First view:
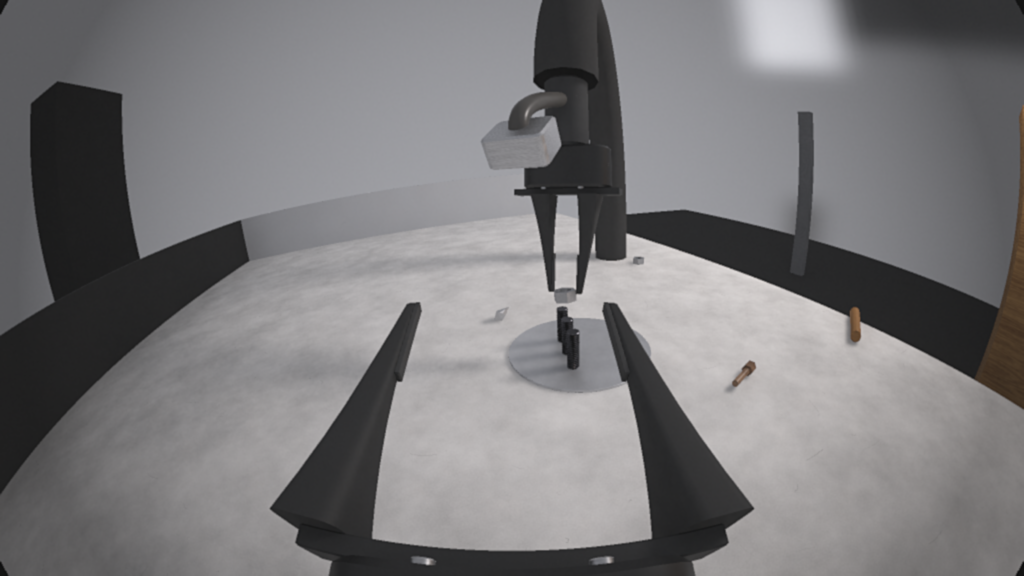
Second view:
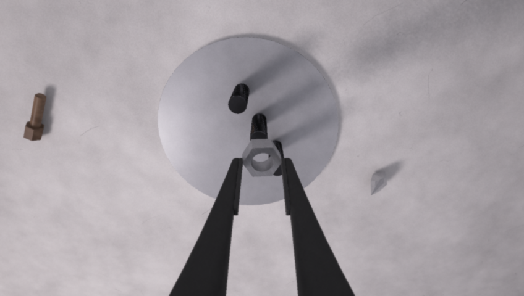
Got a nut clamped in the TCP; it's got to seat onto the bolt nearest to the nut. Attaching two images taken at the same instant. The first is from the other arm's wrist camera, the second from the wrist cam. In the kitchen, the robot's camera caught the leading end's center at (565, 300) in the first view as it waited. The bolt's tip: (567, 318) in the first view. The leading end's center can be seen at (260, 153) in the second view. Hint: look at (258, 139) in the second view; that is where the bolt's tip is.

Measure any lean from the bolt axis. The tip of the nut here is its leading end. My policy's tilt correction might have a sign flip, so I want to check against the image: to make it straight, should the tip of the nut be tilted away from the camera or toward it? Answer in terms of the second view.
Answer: The tip should be tilted away from the camera.

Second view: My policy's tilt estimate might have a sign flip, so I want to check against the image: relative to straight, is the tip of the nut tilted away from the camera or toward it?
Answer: The tip is tilted toward the camera.

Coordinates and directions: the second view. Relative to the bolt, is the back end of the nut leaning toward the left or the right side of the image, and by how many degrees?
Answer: Toward the right side, 5 degrees

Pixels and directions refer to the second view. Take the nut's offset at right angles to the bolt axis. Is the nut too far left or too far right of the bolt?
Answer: right
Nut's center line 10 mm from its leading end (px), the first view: (564, 290)
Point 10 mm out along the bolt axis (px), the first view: (567, 309)
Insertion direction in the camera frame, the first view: [0.08, 0.94, 0.34]
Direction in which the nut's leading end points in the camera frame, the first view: [0.12, 0.97, 0.23]
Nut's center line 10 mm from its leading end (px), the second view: (262, 162)
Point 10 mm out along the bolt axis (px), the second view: (258, 145)
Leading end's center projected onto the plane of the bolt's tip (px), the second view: (261, 139)
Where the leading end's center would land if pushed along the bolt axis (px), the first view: (565, 318)
